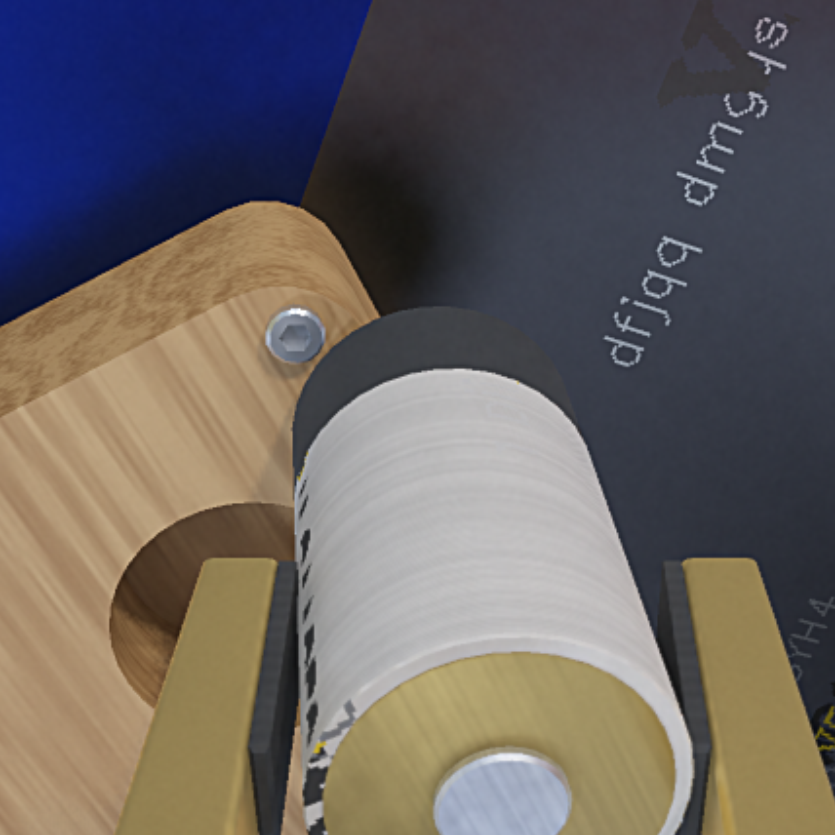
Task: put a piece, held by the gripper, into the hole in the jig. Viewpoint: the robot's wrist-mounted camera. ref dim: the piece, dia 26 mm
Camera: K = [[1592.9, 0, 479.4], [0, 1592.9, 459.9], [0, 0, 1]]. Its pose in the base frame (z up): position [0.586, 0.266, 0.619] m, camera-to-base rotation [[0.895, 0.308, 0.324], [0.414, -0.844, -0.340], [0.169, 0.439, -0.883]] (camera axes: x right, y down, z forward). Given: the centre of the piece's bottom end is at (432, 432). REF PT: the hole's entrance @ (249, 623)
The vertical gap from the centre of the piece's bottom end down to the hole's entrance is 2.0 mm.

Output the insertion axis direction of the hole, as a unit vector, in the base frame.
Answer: [0.00, 0.00, -1.00]
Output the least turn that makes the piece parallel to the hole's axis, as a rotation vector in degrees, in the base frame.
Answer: [-4, 1, 0]
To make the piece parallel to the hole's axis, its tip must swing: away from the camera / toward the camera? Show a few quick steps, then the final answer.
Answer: Tip at (432, 432)
50 mm back along its center line: (501, 797)
If it were straight, that would be at (542, 758)
The difference has a component of 31.5 px away from the camera
At about 12.16 px/mm, that's 31.5 / 12.16 = 2.6 mm
Its tail end leans asin(2.6 / 50) = 3° that way, so its tip points toward the camera
Final answer: away
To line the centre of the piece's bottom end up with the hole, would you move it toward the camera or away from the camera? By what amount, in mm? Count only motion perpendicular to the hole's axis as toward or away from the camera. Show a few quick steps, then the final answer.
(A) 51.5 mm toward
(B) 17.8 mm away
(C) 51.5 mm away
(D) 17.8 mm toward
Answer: Tip at (432, 432), hole at (249, 623)
Gap along the axis ≈ 2.0 mm
Pushed straight in, it lands at (429, 423)
Its miss has a component of 162.4 px toward the camera
Scale that way ≈ 9.13 px/mm
Offset = 162.4 / 9.13 = 17.8 mm
Final answer: B
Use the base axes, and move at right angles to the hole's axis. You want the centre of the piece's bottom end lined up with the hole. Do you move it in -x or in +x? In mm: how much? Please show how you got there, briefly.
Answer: Move right ≈ -20.4 mm, along [0.85, 0.53, 0.00]
Move away from the camera ≈ 17.8 mm, along [0.53, -0.85, 0.00]
x: -20.4 × 0.85 + 17.8 × 0.53 = -7.9 mm
Final answer: 7.9 mm -x
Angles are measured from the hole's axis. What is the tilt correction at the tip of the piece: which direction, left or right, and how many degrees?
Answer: Left, 3°
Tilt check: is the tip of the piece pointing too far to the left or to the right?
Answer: right
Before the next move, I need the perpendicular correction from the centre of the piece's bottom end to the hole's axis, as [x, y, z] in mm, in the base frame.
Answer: [-7.9, -25.9, 0.0]
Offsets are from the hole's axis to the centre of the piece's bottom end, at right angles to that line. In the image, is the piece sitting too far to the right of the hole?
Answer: Yes
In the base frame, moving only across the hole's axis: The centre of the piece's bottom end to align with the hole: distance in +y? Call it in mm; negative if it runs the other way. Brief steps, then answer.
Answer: Move right ≈ -20.4 mm, along [0.85, 0.53, 0.00]
Move away from the camera ≈ 17.8 mm, along [0.53, -0.85, 0.00]
y: -20.4 × 0.53 + 17.8 × -0.85 = -25.9 mm
Final answer: -25.9
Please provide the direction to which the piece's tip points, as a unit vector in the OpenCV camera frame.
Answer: [-0.12, -0.49, 0.86]
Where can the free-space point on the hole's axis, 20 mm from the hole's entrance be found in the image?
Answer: (259, 745)
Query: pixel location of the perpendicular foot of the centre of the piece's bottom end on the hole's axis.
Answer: (250, 635)
